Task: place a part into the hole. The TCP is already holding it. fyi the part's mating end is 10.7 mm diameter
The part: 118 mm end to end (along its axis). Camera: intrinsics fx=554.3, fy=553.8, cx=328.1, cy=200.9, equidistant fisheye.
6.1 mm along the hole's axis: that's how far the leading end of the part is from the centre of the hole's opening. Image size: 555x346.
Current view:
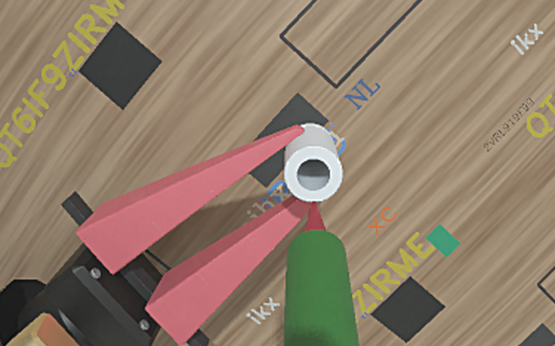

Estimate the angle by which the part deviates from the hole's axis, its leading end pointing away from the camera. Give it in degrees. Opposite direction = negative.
-5
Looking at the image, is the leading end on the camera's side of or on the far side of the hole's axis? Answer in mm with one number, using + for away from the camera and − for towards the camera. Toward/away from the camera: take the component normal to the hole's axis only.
9.2
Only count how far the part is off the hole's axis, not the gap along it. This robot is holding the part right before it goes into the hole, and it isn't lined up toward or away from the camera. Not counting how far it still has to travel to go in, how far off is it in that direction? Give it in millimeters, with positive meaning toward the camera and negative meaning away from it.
-9.2 mm
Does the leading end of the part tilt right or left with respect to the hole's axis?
right
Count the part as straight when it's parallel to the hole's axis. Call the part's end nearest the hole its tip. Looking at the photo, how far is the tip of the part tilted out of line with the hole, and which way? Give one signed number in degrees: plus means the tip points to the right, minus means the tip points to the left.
2°
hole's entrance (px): (313, 174)
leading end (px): (313, 203)
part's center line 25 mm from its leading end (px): (315, 234)
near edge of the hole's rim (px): (311, 158)
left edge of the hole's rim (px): (296, 176)
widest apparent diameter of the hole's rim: 34 px
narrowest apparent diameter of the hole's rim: 32 px
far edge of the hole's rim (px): (315, 190)
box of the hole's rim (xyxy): [296, 158, 330, 190]
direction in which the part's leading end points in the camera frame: [-0.04, -0.41, 0.91]
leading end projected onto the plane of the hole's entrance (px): (313, 198)
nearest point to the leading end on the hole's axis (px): (314, 179)
